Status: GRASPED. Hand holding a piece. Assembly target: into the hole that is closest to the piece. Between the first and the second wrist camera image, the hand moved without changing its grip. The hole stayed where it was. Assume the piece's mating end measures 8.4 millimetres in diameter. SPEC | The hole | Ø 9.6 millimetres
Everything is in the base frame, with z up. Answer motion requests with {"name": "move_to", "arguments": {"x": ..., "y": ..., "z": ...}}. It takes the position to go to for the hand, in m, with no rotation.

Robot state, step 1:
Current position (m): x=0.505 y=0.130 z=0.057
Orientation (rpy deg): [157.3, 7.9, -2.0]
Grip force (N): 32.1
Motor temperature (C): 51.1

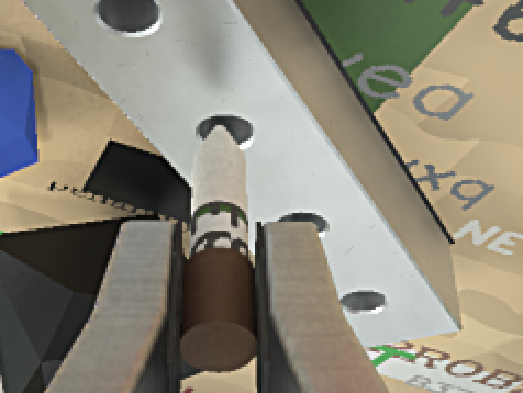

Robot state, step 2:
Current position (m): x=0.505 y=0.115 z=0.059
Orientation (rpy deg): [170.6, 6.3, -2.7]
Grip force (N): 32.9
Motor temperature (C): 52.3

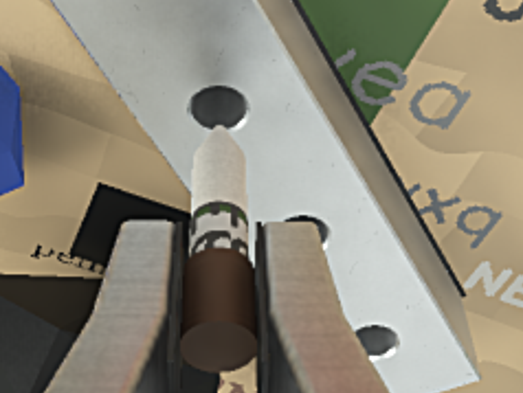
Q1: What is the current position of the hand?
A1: x=0.505 y=0.115 z=0.059
